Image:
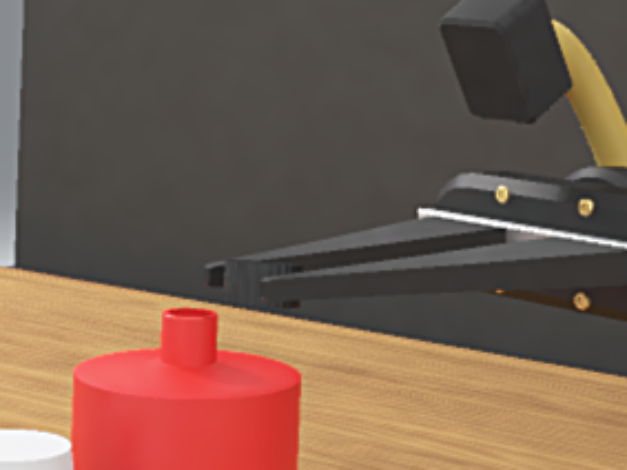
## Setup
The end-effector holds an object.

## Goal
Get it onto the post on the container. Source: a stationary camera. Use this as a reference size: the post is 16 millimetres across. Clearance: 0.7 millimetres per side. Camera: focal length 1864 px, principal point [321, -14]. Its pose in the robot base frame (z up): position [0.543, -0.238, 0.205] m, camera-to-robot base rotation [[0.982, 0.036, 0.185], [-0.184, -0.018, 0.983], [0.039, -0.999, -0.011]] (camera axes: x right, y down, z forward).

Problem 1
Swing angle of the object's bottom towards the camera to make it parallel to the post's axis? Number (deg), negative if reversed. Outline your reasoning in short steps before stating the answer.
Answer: If it were straight, the object would be seen about 80° from end-on
It's seen about 86° from end-on
Its back end leans 86 - 80 = 6° farther from the camera, so its bottom points closer to the camera
Answer: -6
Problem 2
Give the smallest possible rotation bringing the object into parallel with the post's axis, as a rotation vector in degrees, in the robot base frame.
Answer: [6, -3, 0]
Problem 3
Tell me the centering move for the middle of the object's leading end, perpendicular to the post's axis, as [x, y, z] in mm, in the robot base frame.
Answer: [-16.6, 22.6, 0.0]
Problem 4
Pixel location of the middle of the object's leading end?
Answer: [261, 305]
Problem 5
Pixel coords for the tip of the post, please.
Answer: [190, 312]
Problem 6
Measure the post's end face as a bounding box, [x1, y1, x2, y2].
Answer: [161, 307, 218, 318]
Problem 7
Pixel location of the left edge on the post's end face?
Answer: [161, 311]
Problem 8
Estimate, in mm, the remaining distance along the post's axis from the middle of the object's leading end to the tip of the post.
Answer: 6.4 mm
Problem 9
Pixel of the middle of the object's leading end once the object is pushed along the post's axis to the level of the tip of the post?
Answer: [260, 328]
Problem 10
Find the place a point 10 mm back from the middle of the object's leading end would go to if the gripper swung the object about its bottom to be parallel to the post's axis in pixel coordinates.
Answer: [262, 268]
